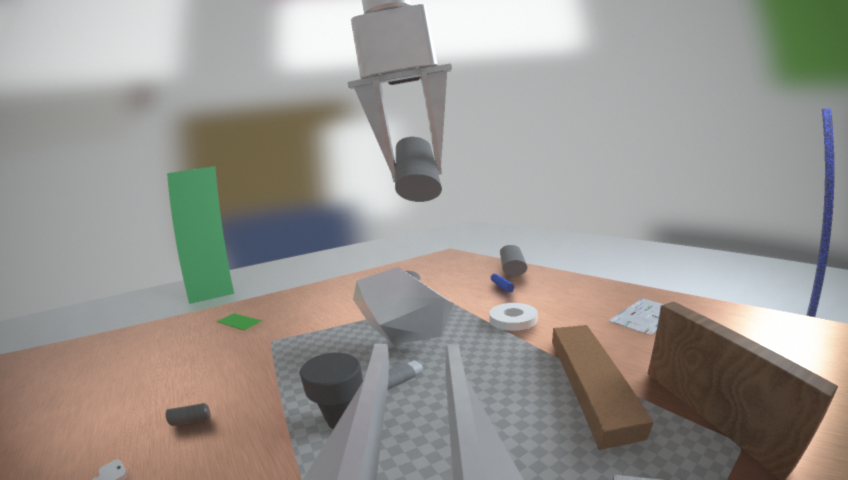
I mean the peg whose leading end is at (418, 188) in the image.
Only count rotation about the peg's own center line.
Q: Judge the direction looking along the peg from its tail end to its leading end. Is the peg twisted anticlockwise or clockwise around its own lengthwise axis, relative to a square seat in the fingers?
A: Anticlockwise
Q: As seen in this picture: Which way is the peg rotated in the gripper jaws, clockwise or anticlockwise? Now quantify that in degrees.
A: Clockwise, 15 deg
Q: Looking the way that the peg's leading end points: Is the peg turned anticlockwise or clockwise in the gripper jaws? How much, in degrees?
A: Anticlockwise, 15 deg
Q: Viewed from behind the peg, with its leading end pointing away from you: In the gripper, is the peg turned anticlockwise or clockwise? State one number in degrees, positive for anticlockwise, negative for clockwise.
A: 15
